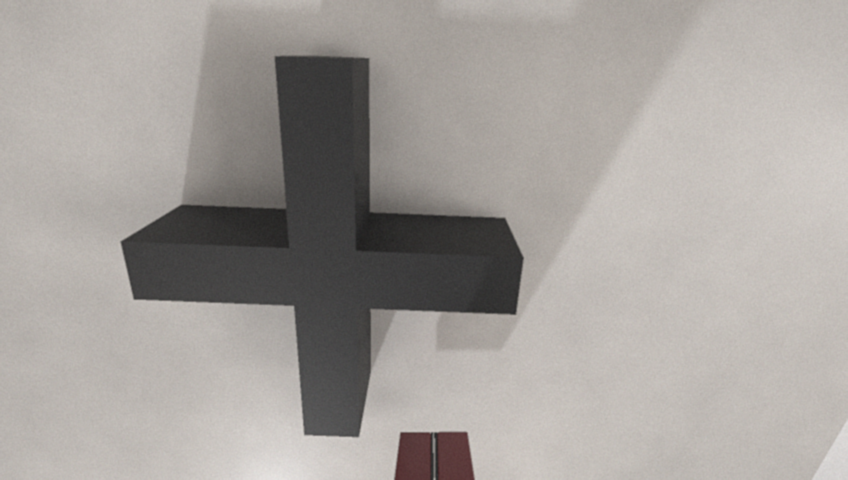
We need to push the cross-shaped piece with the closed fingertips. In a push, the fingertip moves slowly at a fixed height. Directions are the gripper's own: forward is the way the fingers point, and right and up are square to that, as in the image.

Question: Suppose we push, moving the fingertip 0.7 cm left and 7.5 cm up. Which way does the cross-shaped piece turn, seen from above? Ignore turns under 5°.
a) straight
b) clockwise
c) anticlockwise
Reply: c

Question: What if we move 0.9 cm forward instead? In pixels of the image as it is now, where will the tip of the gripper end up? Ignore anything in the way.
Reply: [433, 422]

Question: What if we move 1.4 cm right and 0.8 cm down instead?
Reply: [480, 465]
